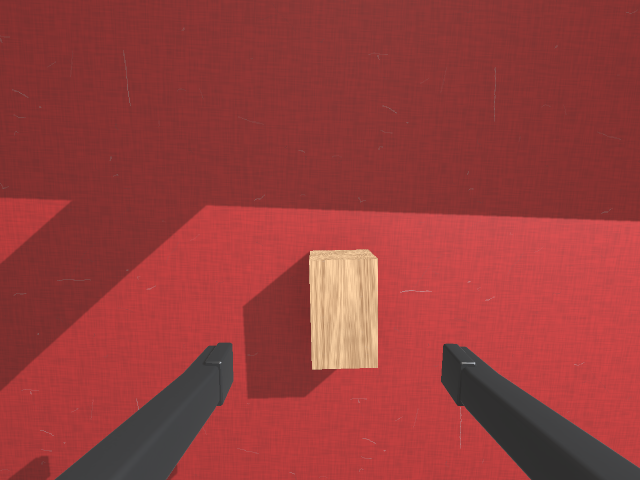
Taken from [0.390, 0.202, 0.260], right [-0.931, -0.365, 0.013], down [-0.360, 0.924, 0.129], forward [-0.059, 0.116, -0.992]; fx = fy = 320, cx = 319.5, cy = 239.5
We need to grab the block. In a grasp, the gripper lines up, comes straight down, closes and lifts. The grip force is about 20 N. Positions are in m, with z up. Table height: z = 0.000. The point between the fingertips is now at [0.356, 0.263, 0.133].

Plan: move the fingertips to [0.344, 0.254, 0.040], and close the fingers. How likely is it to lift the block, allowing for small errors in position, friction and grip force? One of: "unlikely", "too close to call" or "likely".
too close to call

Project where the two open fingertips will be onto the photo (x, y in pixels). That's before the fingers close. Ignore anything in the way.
[287, 289] and [411, 290]

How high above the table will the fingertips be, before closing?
0.040 m
